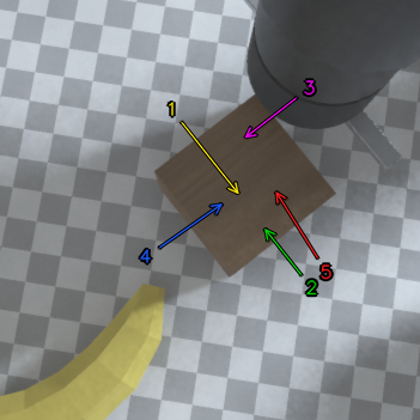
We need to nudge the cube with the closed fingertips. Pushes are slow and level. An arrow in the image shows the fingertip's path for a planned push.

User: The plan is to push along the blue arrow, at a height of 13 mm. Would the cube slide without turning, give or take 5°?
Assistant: Yes.
